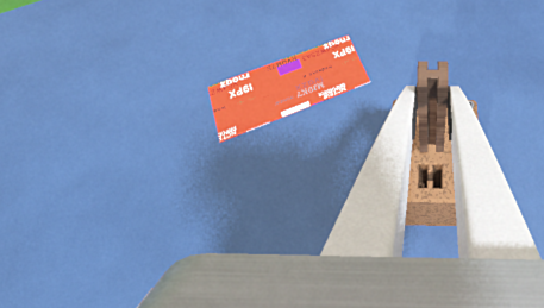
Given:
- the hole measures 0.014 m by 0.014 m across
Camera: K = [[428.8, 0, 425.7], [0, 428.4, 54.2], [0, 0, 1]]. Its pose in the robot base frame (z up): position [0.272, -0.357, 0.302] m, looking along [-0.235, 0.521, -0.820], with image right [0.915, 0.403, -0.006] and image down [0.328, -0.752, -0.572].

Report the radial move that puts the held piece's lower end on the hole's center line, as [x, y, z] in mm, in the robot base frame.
[3.4, -9.8, 0.0]
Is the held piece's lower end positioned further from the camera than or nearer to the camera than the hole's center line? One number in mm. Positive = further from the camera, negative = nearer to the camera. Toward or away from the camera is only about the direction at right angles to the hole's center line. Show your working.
Tip at x=431, y=141, hole at x=430, y=175
Gap along the axis ≈ 25.4 mm
Pushed straight in, it lands at x=431, y=158
Its miss has a component of 17.0 px further from the camera
Scale that way ≈ 1.64 px/mm
Offset = 17.0 / 1.64 = 10.4 mm
=> 10.4
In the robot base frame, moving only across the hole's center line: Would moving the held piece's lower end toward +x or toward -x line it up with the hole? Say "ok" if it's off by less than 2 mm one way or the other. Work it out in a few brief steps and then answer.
Move to the right ≈ -0.7 mm, along [0.92, 0.39, 0.00]
Move further from the camera ≈ -10.4 mm, along [-0.39, 0.92, 0.00]
x: -0.7 × 0.92 + -10.4 × -0.39 = 3.4 mm
=> +x
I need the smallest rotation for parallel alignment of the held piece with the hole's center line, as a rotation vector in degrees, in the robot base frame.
[0, 0, 0]
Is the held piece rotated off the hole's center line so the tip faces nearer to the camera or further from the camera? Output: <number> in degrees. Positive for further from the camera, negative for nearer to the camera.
0
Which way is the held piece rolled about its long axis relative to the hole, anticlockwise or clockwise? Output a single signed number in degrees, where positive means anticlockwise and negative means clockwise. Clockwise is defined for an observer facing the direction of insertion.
0
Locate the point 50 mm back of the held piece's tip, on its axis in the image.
x=432, y=96
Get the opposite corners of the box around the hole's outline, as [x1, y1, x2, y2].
[417, 164, 442, 187]
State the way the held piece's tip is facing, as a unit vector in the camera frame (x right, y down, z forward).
[0.01, 0.57, 0.82]
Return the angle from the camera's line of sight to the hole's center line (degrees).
19°
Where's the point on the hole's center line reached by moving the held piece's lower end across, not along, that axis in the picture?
x=430, y=159
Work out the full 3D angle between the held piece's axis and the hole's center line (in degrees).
0°
